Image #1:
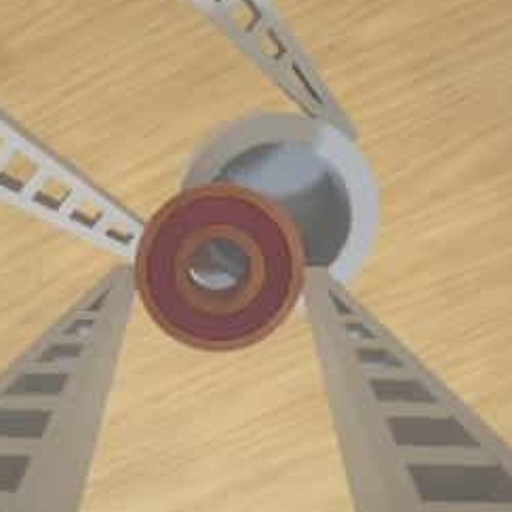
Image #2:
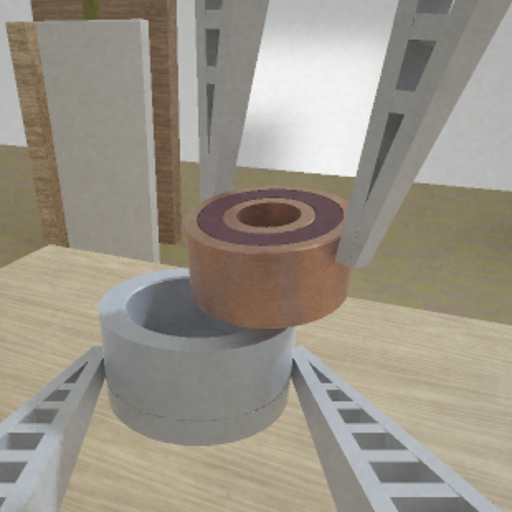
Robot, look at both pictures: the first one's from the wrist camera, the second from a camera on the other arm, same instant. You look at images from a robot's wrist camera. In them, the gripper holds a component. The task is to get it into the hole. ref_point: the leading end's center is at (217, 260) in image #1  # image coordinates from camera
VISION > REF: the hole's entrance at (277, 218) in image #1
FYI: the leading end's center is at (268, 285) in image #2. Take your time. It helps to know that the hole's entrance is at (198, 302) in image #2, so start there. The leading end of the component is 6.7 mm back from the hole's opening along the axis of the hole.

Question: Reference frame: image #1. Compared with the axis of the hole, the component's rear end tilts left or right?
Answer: Left
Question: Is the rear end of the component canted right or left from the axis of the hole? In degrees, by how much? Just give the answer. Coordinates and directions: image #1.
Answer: 2 degrees left
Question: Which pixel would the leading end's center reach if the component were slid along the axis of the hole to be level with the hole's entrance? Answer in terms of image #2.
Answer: (266, 313)
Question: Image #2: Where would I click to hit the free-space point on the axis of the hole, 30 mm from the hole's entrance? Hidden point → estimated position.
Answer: (198, 165)
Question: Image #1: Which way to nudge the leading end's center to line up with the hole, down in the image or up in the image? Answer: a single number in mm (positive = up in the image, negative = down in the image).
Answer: 8
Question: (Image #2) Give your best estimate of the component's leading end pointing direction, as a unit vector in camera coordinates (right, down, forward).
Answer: [0.08, 0.79, 0.61]
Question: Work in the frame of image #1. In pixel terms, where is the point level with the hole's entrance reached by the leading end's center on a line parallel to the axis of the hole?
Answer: (215, 252)
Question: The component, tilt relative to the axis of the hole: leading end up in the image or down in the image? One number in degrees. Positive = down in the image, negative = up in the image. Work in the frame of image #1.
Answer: 8
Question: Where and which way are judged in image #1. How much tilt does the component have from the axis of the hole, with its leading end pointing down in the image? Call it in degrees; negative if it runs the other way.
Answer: 8
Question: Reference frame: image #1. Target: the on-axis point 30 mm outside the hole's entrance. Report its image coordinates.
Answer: (303, 250)
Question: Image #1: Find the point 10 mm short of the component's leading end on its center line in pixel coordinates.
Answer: (218, 266)
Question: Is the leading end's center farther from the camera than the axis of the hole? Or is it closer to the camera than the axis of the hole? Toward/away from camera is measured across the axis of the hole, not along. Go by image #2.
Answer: Closer
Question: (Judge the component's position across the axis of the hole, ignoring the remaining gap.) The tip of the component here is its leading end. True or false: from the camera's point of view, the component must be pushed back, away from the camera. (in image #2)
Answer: True
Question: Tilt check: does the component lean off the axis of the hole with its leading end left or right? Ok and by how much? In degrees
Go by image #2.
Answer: 4 degrees right
